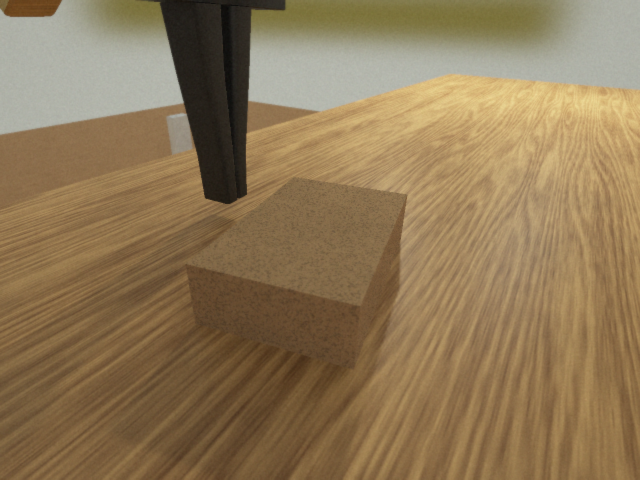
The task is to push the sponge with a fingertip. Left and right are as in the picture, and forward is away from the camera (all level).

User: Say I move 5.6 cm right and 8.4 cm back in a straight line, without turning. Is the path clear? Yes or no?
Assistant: No
